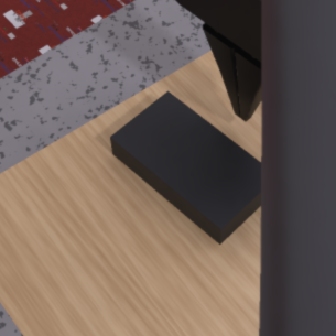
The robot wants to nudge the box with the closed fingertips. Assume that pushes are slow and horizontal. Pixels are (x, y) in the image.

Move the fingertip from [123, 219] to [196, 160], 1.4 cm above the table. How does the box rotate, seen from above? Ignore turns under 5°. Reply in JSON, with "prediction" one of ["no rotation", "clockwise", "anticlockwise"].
{"prediction": "no rotation"}
